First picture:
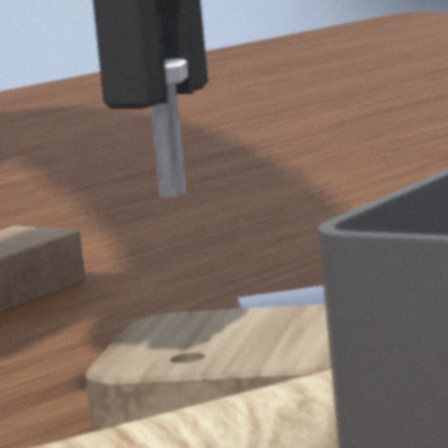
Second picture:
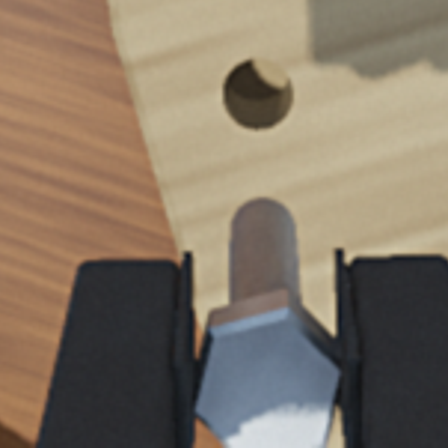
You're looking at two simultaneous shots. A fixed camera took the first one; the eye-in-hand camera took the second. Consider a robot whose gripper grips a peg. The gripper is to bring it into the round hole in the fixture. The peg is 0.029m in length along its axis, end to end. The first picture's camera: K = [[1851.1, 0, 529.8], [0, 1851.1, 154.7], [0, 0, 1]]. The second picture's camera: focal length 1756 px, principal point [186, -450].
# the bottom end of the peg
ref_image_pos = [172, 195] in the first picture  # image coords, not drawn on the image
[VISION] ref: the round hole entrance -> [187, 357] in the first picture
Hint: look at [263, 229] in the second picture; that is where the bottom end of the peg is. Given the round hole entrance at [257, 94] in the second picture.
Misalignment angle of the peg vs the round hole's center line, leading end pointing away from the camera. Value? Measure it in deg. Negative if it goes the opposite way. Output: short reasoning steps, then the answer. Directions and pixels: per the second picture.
If it were straight, the peg would be seen about 20° from end-on
It's seen about 21° from end-on
Its rear end leans 21 - 20 = 1° away from the camera, so its leading end points towards the camera
Answer: -1
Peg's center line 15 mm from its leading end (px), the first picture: [166, 127]
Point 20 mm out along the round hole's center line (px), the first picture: [178, 270]
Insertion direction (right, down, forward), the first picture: [0.07, 0.98, 0.19]
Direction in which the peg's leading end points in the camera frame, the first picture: [0.06, 0.98, 0.19]
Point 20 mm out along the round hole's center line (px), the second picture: [260, 156]
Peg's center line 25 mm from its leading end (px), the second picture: [266, 363]
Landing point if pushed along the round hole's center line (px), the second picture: [258, 101]
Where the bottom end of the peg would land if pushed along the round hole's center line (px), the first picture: [190, 358]
